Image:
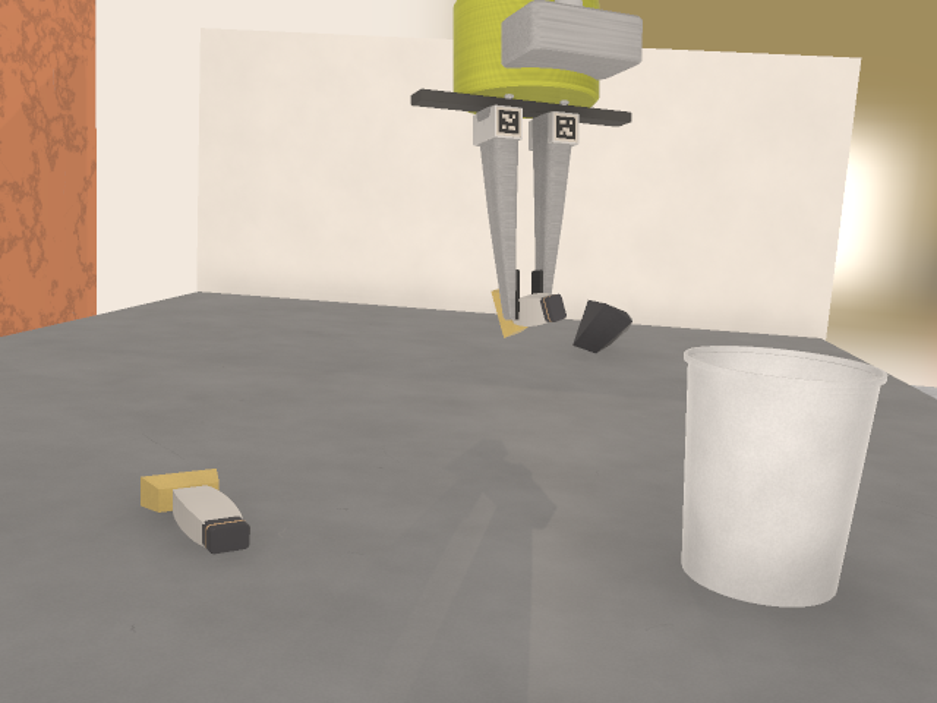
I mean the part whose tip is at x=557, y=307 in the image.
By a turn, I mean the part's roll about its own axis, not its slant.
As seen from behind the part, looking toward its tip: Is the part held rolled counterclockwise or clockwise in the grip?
clockwise
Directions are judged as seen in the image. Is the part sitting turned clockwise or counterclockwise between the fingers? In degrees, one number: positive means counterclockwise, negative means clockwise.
17
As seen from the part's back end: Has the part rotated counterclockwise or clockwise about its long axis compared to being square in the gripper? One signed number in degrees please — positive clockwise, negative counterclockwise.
17
